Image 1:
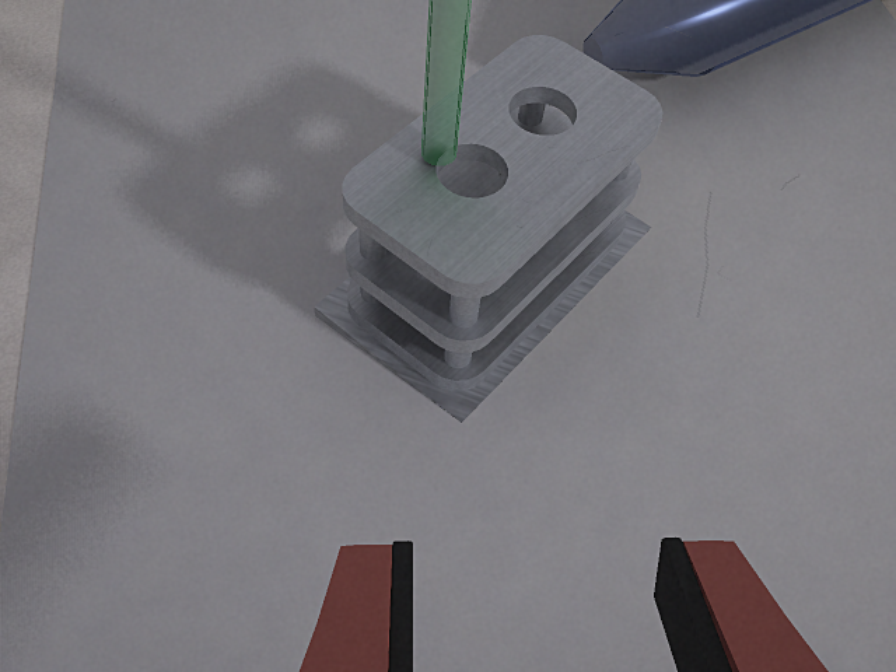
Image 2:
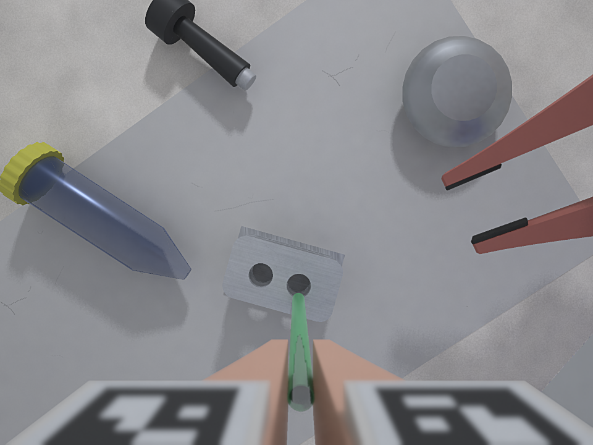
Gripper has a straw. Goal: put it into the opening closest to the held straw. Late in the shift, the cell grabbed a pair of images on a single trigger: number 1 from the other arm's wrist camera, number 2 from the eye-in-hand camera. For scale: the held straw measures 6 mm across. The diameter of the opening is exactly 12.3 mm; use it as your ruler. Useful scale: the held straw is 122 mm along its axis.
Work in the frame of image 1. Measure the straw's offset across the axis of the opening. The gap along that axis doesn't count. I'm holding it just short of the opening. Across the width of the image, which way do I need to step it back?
To the right.
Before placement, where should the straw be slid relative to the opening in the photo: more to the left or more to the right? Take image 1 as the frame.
It should be slid more to the right.
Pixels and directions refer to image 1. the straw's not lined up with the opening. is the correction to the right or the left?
to the right
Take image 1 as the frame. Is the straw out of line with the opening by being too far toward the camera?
No
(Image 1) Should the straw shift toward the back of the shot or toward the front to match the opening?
Toward the front
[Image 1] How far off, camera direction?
2.4 mm too far from the camera.
